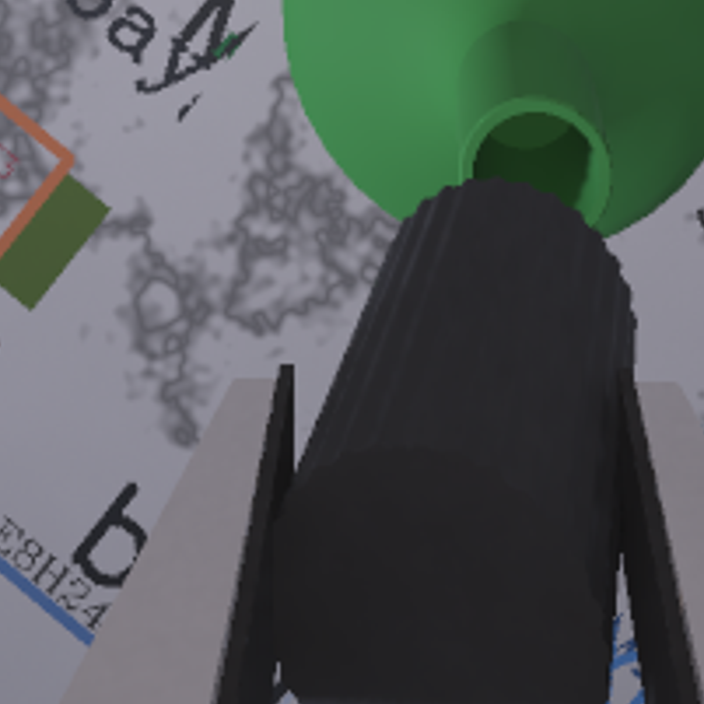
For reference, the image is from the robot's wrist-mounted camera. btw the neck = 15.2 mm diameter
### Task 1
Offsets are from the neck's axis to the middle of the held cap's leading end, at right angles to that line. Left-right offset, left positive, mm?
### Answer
3.8 mm

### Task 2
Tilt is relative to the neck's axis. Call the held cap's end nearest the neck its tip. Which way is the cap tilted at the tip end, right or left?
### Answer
Right
